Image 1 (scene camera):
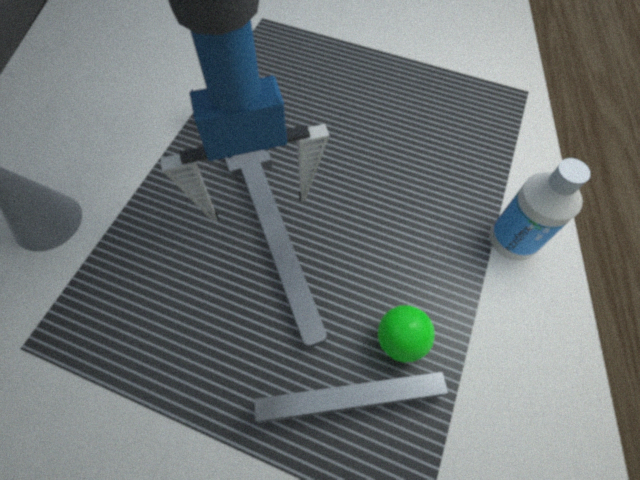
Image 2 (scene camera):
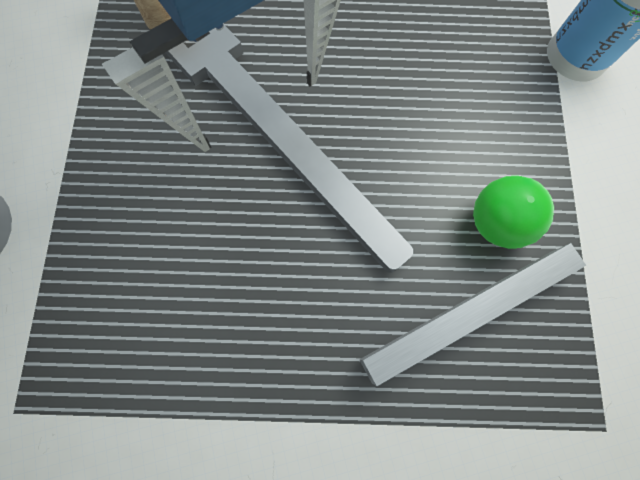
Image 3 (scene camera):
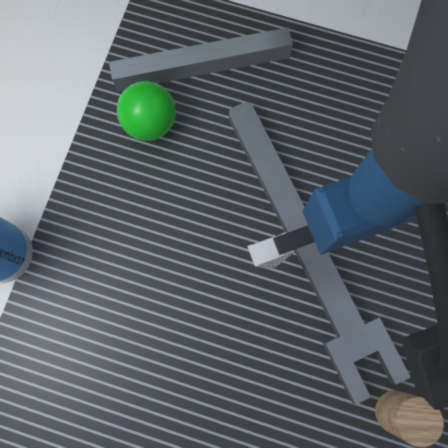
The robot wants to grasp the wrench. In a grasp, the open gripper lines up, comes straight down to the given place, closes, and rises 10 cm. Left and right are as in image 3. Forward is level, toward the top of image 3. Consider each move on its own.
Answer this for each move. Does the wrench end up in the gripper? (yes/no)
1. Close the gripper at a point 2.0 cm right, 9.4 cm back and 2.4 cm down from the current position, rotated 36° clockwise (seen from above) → no
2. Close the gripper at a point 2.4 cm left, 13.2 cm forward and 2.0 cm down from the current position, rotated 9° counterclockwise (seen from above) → no
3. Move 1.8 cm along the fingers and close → yes
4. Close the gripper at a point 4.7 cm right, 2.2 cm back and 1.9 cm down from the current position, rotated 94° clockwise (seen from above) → no
